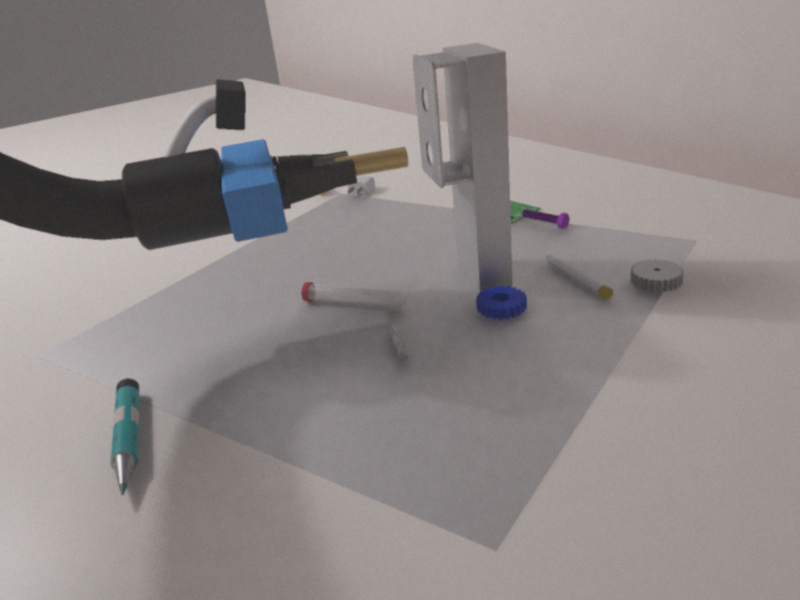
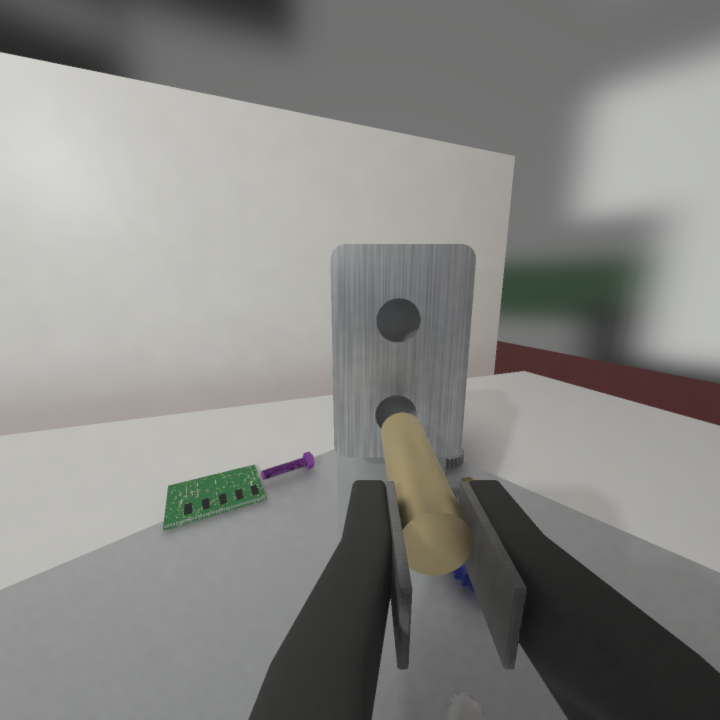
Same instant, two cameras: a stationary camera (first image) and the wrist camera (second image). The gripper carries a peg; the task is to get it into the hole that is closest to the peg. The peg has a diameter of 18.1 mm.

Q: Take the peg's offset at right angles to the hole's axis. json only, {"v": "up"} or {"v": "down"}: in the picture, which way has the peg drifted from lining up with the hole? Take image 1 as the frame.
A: {"v": "up"}
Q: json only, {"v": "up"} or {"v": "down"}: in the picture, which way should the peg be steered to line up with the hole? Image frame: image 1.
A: {"v": "down"}
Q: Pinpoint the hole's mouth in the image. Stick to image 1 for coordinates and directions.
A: (429, 154)
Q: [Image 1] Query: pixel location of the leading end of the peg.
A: (405, 156)
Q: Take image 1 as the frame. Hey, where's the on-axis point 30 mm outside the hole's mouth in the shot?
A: (396, 159)
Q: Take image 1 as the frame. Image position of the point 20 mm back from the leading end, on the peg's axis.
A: (383, 160)
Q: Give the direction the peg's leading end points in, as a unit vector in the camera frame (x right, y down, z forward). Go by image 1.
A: [0.97, -0.20, 0.17]
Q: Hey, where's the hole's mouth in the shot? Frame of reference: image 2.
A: (396, 415)
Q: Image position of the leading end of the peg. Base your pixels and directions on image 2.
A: (401, 432)
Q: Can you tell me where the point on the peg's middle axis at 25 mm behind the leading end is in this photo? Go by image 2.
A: (411, 463)
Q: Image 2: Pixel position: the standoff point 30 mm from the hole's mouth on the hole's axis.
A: (404, 444)
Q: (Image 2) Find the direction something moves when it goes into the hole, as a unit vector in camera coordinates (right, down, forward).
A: [0.00, -0.22, 0.98]
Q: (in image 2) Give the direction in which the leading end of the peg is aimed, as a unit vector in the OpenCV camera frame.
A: [0.00, -0.22, 0.98]
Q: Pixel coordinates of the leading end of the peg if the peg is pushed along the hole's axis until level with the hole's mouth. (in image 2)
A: (396, 413)
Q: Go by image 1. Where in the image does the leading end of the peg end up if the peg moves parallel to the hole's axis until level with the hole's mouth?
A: (429, 152)
